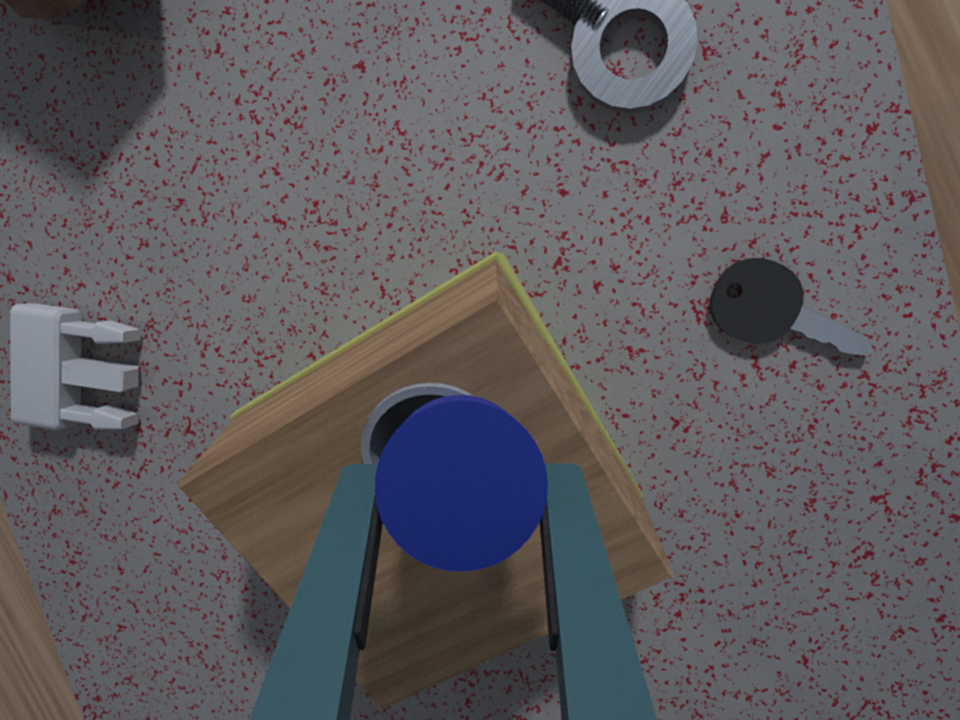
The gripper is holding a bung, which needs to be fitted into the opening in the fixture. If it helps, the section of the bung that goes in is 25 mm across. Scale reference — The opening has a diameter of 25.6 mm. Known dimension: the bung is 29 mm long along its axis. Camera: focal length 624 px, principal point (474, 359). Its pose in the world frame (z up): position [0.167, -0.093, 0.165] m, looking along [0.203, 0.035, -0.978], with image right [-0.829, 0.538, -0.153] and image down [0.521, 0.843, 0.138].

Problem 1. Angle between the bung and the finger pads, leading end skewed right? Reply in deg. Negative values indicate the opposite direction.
-3
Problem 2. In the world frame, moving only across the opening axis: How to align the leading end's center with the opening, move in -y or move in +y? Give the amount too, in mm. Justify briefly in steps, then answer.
Move right ≈ -5.4 mm, along [-0.76, 0.63, -0.16]
Move away from the camera ≈ 3.1 mm, along [0.65, 0.73, -0.20]
y: -5.4 × 0.63 + 3.1 × 0.73 = -1.1 mm
=> -y, 1.1 mm
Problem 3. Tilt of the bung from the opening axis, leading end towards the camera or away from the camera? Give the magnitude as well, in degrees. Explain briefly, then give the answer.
If it were straight, the bung would be seen about 29° from end-on
It's seen about 12° from end-on
Its back end leans 29 - 12 = 17° towards the camera, so its leading end points away from the camera
=> Away, 17°
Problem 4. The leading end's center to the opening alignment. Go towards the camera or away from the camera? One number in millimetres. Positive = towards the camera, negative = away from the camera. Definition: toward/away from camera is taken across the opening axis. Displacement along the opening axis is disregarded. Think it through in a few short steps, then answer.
Leading end at (459, 448), opening at (432, 451)
Gap along the axis ≈ 3.1 mm
Pushed straight in, it lands at (460, 441)
Its miss has a component of 13.4 px towards the camera
Scale that way ≈ 4.33 px/mm
Offset = 13.4 / 4.33 = 3.1 mm
=> -3.1
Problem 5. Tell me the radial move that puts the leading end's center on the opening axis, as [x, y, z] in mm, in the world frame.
[6.1, -1.2, 0.3]
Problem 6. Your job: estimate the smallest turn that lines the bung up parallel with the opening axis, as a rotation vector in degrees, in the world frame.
[-13, 12, -3]
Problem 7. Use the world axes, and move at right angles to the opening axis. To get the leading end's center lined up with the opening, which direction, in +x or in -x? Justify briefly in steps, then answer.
Move right ≈ -5.4 mm, along [-0.76, 0.63, -0.16]
Move away from the camera ≈ 3.1 mm, along [0.65, 0.73, -0.20]
x: -5.4 × -0.76 + 3.1 × 0.65 = 6.1 mm
=> +x
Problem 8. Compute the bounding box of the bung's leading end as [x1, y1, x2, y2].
[411, 400, 507, 496]
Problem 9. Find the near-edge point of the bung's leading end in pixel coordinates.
(465, 401)
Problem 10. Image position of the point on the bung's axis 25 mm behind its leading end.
(461, 481)
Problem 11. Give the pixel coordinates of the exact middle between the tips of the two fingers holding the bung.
(461, 471)
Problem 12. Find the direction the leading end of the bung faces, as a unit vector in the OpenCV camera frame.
[-0.03, -0.06, 1.00]
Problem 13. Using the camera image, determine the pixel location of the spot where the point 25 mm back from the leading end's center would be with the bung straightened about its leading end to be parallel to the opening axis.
(453, 525)
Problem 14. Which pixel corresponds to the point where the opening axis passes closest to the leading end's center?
(430, 459)
